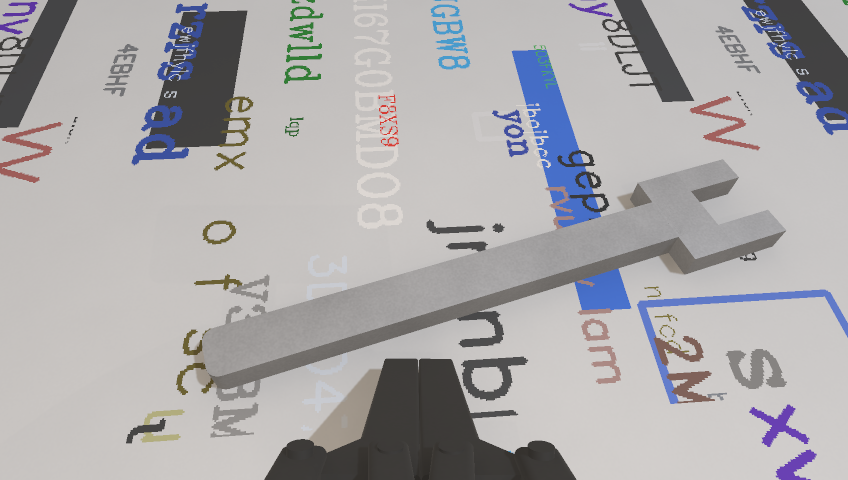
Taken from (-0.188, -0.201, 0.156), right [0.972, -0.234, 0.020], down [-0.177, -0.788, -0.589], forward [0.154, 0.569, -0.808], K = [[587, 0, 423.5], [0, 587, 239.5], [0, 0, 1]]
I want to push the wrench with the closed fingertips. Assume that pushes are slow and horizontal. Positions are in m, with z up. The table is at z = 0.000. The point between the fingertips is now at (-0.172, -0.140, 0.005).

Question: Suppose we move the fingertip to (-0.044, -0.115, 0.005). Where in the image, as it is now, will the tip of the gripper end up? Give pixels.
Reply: (779, 225)

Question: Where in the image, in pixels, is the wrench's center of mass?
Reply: (530, 266)

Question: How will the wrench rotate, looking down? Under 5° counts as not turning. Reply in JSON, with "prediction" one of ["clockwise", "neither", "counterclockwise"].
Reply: {"prediction": "counterclockwise"}

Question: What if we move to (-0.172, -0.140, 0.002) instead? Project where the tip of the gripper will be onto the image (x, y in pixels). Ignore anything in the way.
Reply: (418, 385)

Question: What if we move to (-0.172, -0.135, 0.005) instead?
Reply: (413, 363)

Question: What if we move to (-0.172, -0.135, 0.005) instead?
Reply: (413, 362)

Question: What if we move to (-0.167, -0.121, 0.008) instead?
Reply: (419, 311)

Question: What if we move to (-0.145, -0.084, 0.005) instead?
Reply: (459, 205)
